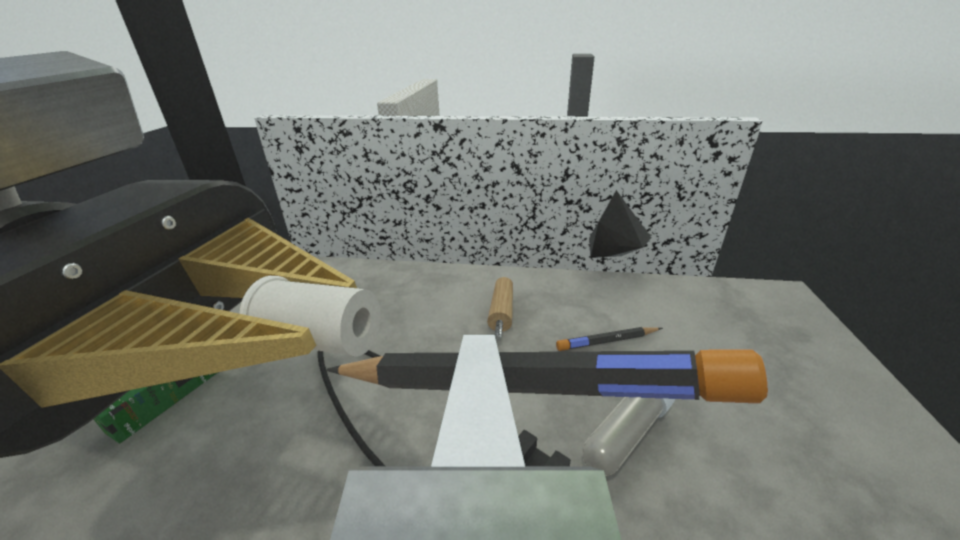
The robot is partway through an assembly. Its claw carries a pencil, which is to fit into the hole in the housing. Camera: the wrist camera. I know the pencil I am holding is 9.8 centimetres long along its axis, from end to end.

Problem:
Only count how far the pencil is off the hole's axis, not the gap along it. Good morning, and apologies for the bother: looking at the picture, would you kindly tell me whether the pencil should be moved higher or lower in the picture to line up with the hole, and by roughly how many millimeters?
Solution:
Higher, by 14 mm
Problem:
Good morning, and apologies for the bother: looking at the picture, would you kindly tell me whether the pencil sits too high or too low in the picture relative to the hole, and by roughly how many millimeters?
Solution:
Too low, by 14 mm
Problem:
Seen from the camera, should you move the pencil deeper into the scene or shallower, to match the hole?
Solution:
Deeper
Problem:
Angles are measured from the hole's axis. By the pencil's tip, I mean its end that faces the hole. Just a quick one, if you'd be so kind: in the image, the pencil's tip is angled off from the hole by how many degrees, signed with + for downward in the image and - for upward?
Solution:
+7.4°
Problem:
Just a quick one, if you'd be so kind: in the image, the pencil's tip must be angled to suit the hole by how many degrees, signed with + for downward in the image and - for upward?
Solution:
-7.4°
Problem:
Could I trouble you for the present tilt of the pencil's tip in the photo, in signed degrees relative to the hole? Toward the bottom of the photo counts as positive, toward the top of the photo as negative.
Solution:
+7.4°
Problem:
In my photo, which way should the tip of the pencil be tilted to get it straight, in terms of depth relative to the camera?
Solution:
Toward the camera
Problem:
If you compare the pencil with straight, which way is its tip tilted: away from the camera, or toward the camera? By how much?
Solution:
Away from the camera, 8.6 degrees
